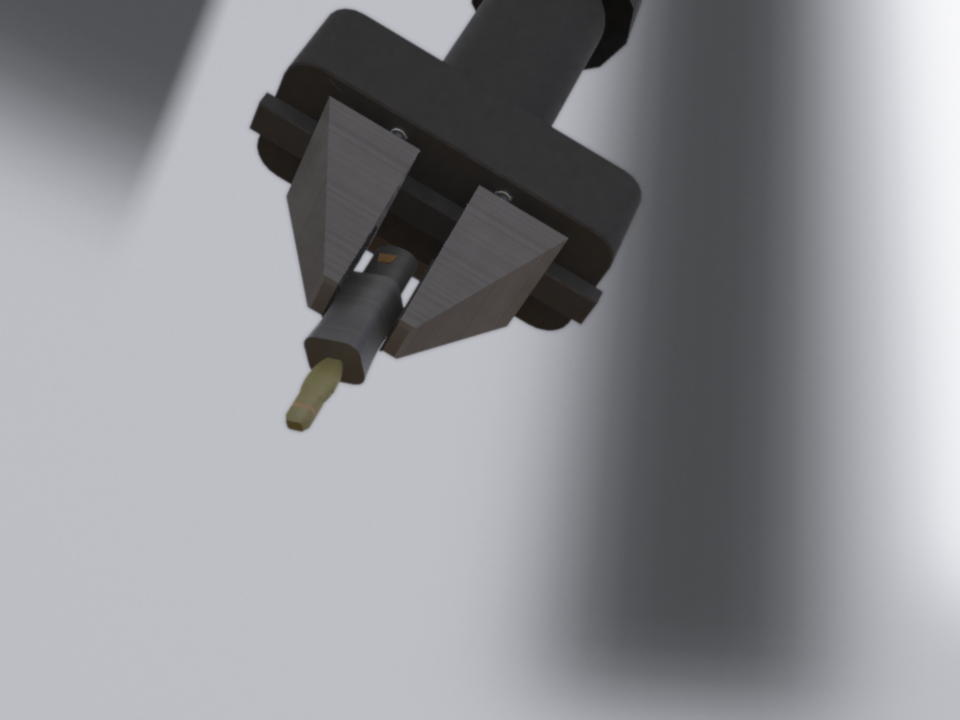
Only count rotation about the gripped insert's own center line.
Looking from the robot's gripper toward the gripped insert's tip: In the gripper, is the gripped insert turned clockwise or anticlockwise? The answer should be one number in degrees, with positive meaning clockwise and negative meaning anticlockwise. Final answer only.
+30
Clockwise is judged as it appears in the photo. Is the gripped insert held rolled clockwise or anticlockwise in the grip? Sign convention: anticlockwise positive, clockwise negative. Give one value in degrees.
+30
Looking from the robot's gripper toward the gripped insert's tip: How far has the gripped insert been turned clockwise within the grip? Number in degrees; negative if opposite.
+30
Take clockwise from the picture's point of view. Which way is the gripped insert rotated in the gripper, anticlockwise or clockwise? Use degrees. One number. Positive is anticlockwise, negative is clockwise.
+30
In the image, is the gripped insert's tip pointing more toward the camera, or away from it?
Toward
